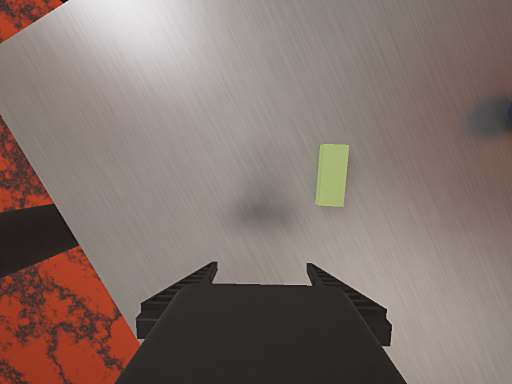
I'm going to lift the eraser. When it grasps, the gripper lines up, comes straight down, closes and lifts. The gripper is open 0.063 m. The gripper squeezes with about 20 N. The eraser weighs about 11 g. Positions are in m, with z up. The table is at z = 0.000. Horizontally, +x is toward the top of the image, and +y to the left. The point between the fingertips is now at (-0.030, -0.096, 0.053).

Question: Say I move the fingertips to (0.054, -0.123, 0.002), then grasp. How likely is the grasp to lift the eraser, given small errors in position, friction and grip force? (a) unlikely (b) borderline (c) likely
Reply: a

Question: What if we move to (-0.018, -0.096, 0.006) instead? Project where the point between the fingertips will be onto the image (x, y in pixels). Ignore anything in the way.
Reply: (262, 230)

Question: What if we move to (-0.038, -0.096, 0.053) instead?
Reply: (261, 276)

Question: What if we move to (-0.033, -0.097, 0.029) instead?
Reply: (263, 255)
